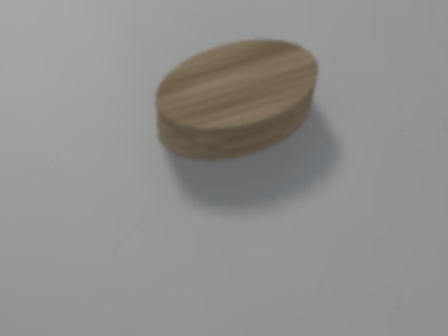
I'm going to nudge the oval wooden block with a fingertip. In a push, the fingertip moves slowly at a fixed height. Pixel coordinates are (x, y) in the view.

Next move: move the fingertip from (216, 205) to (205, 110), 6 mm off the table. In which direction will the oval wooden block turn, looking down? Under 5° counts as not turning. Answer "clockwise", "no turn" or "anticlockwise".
clockwise
